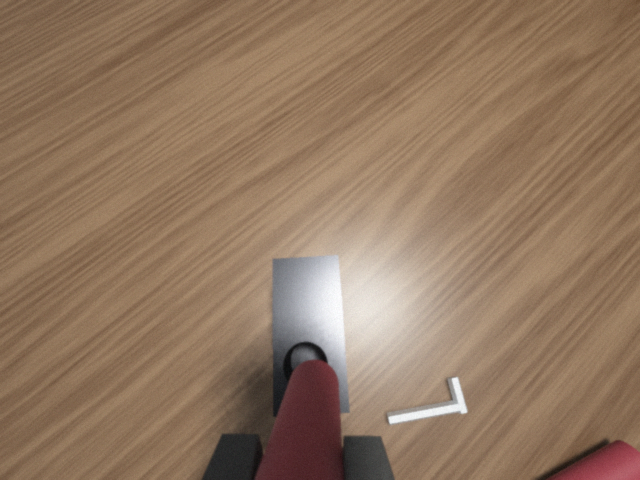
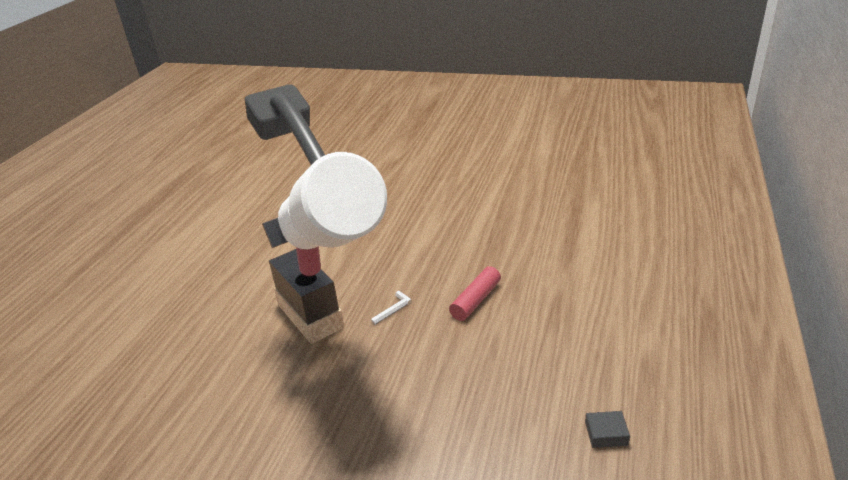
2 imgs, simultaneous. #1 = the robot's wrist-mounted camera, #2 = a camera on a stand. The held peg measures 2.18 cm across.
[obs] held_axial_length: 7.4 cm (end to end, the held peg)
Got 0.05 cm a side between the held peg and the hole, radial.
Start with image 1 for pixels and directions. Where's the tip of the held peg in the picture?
(314, 384)
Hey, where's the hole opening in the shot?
(305, 365)
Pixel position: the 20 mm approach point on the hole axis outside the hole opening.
(302, 369)
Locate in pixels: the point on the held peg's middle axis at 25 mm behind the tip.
(310, 413)
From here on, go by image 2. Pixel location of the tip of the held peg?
(310, 267)
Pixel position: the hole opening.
(305, 279)
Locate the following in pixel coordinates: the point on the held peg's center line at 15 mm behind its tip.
(308, 257)
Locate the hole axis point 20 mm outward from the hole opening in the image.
(302, 263)
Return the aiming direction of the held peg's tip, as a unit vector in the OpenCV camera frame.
[-0.04, 0.67, 0.74]
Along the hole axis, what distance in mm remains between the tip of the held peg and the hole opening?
17.1 mm
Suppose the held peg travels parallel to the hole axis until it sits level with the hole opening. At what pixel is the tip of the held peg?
(313, 280)
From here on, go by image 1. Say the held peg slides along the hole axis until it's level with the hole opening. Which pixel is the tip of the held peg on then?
(315, 379)
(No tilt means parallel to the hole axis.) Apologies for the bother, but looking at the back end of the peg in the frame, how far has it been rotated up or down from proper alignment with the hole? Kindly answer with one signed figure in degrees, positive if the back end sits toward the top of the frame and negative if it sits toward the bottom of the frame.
-14°
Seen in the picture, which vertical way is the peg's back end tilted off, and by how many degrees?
Down, 14°
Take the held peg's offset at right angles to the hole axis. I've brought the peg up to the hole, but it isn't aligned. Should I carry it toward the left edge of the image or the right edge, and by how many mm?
The left edge, 5.1 mm
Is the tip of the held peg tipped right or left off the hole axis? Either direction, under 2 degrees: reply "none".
none
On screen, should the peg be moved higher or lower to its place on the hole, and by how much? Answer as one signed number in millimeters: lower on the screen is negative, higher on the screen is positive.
+6.5 mm
